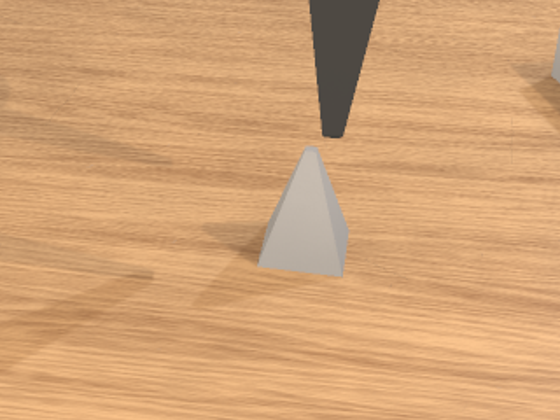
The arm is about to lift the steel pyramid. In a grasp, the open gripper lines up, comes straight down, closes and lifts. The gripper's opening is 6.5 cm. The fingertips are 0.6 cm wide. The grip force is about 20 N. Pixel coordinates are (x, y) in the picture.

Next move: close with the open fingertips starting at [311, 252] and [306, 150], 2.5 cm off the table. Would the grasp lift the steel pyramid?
Yes
